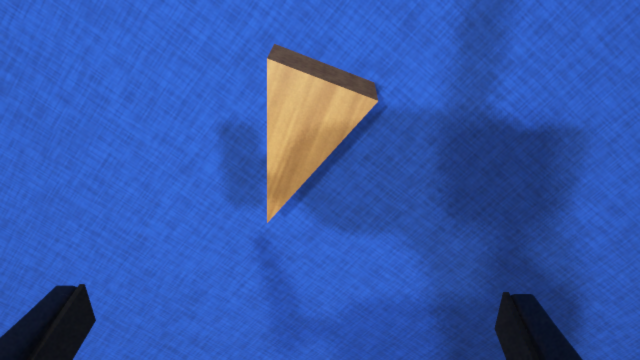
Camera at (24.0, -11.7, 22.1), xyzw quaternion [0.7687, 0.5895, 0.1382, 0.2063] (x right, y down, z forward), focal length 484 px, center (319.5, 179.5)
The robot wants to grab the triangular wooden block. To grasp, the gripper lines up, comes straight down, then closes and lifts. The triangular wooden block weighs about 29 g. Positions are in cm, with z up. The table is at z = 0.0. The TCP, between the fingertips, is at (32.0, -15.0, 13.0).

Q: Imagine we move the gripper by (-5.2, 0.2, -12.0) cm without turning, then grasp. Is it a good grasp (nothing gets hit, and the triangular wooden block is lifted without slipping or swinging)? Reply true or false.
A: false

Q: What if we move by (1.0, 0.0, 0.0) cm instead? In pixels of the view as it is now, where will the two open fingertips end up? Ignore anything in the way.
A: (110, 330) and (502, 339)
